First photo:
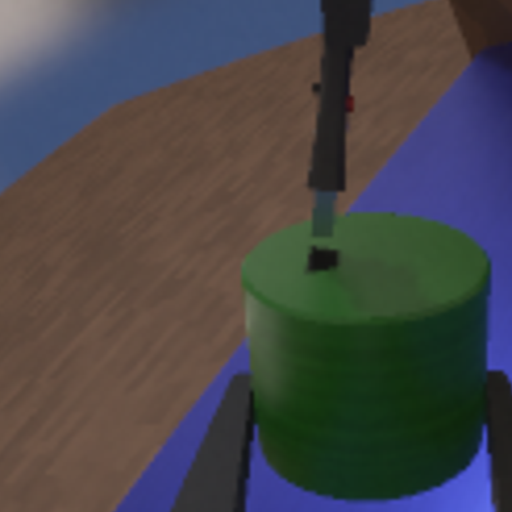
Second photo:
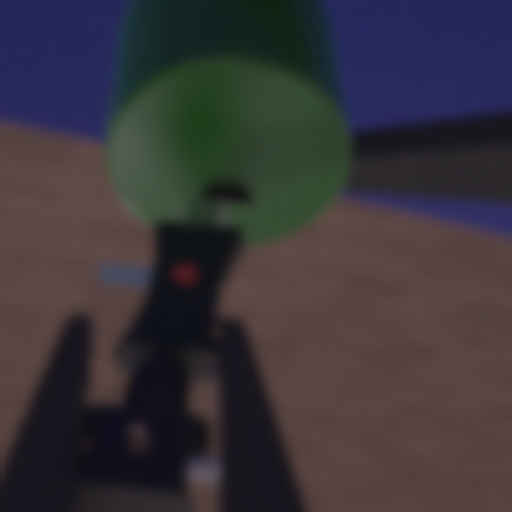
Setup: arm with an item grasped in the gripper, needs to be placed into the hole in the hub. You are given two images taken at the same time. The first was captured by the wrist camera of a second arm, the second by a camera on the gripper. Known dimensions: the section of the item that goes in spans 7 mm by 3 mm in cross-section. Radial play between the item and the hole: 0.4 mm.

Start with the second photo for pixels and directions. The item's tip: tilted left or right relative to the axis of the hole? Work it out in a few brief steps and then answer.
Tip at [206, 207]
50 mm back along its center line: [137, 470]
If it were straight, that would be at [207, 505]
The difference has a component of 67.9 px left
At about 9.06 px/mm, that's 67.9 / 9.06 = 7.5 mm
Its tail end leans asin(7.5 / 50) = 9° that way, so its tip points right
Answer: Right
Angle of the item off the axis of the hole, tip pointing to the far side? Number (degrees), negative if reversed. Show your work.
If it were straight, the item would be seen about 42° from end-on
It's seen about 36° from end-on
Its tail end leans 42 - 36 = 6° to the near side, so its tip points to the far side
Answer: 6
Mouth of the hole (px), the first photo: [323, 259]
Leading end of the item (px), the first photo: [322, 232]
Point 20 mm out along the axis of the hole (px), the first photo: [317, 120]
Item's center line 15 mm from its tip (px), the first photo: [331, 126]
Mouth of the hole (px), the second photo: [226, 193]
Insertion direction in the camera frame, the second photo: [-0.03, -0.73, 0.69]
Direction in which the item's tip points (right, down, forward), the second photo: [0.12, -0.64, 0.76]
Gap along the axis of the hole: 2.8 mm
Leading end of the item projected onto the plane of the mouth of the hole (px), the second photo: [206, 194]
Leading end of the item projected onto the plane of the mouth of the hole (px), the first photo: [323, 250]
